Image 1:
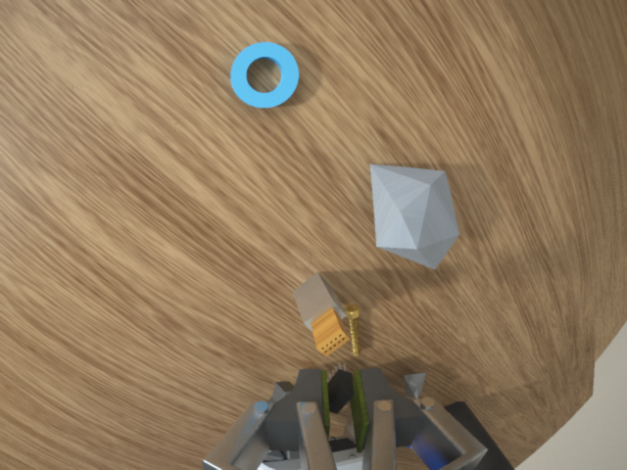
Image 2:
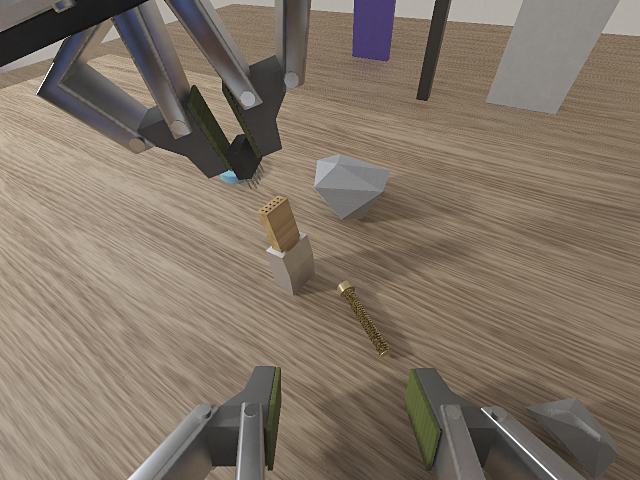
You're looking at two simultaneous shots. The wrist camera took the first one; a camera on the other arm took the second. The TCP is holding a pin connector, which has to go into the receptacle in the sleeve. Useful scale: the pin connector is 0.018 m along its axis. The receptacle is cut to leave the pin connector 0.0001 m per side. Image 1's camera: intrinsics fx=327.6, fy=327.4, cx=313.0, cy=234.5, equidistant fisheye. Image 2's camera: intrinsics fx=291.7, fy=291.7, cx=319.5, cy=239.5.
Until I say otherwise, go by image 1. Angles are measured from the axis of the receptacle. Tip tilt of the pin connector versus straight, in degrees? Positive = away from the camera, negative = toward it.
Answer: -4°
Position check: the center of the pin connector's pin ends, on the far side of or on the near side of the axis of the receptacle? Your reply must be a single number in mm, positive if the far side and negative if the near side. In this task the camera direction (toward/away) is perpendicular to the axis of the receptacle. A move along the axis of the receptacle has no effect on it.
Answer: 3.3
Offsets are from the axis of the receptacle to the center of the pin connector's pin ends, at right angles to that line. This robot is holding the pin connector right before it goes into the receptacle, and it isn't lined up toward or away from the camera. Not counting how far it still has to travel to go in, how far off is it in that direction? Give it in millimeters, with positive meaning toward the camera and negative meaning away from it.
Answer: -3.3 mm
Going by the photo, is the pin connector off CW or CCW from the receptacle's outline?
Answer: It's off 25° CCW.
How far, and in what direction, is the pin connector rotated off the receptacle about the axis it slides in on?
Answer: 25 degrees counterclockwise
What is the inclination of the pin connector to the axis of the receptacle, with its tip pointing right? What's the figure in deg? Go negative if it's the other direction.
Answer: 8
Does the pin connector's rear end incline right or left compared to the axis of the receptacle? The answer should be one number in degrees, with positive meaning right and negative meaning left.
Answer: -8
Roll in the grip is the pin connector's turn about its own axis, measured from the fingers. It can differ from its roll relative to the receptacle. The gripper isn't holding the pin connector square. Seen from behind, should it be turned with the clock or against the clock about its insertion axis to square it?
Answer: It should be turned against the clock.
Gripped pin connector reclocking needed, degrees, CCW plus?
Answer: +25°
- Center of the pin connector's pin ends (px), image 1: [335, 371]
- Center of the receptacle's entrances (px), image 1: [333, 343]
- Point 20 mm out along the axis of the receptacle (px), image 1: [342, 369]
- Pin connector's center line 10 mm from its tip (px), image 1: [337, 388]
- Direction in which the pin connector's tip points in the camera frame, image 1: [-0.02, -0.35, 0.94]
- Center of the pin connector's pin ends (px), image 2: [257, 180]
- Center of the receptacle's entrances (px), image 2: [272, 204]
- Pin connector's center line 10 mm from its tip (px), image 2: [246, 160]
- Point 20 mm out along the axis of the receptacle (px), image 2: [257, 166]
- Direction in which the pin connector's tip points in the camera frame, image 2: [0.29, 0.63, 0.72]
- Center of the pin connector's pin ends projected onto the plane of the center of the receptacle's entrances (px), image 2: [269, 210]
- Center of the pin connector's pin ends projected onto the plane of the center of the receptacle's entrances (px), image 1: [329, 351]
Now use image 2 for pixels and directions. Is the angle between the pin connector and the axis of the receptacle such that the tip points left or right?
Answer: Right
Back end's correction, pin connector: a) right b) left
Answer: a
